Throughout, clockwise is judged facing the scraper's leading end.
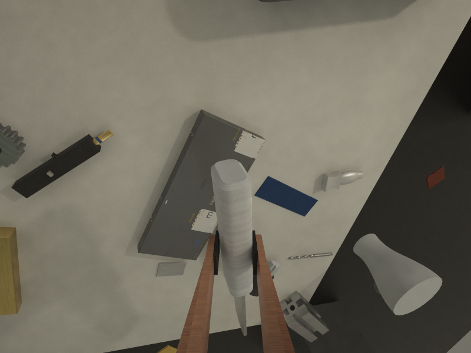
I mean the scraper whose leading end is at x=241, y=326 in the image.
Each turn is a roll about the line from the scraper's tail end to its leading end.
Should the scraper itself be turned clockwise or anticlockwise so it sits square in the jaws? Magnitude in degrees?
18° anticlockwise
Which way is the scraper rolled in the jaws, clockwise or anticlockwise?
Clockwise
